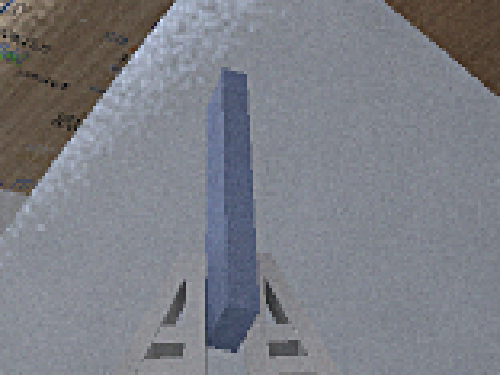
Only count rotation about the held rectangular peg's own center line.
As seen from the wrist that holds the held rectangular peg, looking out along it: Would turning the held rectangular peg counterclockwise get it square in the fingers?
Yes

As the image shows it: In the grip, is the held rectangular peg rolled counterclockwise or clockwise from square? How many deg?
19.0 degrees clockwise

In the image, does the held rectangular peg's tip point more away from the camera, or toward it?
Away
